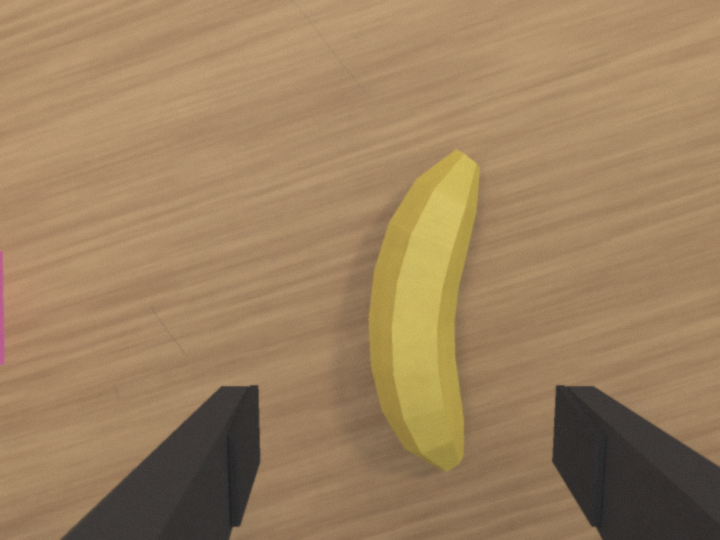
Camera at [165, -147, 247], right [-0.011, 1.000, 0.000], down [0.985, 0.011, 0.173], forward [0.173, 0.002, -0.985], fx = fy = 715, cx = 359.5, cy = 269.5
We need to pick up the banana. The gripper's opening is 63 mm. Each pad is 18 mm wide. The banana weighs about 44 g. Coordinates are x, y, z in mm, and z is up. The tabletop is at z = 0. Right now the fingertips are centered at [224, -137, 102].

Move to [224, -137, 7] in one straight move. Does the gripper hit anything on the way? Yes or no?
No

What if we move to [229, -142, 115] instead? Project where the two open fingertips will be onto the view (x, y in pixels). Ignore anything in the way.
[225, 471] and [542, 471]

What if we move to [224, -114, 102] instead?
[366, 424] and [660, 424]
